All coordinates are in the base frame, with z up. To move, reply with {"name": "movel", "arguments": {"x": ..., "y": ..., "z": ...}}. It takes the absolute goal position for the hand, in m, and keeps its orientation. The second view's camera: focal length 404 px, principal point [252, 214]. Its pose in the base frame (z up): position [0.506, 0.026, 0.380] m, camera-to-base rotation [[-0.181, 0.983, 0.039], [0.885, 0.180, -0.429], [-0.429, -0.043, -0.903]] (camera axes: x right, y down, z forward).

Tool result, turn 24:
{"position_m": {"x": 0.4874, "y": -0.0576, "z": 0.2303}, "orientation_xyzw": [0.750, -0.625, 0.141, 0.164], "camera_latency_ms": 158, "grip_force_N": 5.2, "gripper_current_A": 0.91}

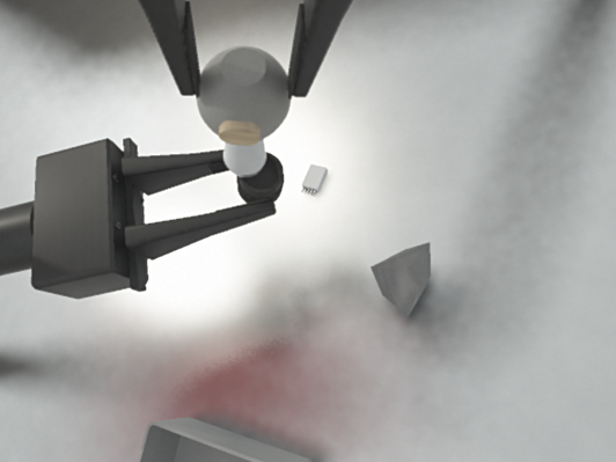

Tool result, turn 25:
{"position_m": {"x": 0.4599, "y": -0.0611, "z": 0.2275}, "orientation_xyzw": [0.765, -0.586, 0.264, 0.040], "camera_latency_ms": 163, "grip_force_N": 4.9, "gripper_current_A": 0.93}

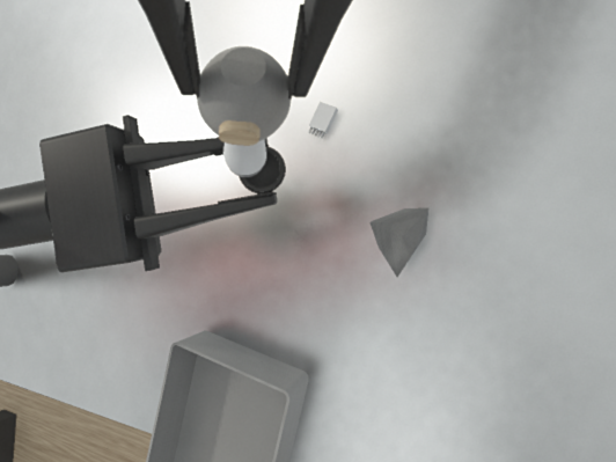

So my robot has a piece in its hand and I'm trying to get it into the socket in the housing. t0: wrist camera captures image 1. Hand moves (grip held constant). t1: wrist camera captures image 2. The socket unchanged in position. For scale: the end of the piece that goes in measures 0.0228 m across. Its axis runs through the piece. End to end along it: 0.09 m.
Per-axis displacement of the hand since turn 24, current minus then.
{"x": -0.0275, "y": -0.0035, "z": -0.0028}

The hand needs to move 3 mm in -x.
{"name": "movel", "arguments": {"x": 0.4569, "y": -0.0611, "z": 0.2275}}
